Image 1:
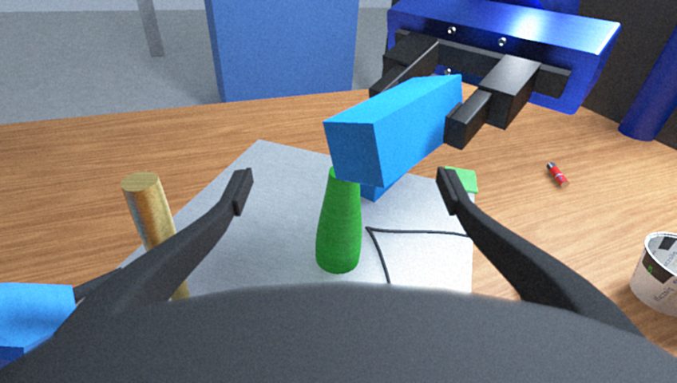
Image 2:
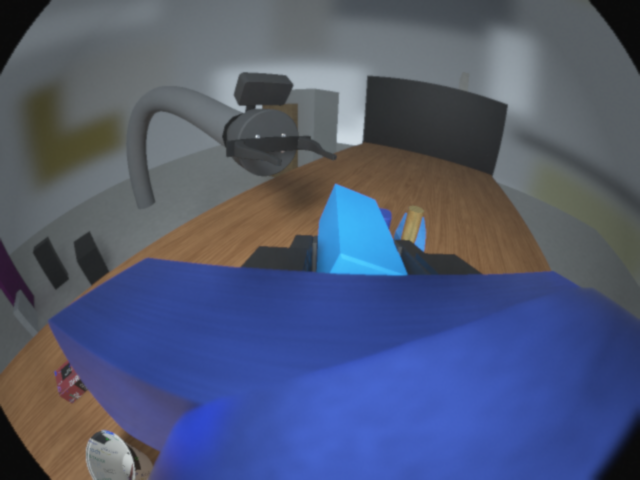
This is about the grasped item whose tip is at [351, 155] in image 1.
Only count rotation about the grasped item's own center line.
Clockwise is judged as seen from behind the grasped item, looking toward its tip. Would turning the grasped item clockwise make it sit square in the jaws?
No
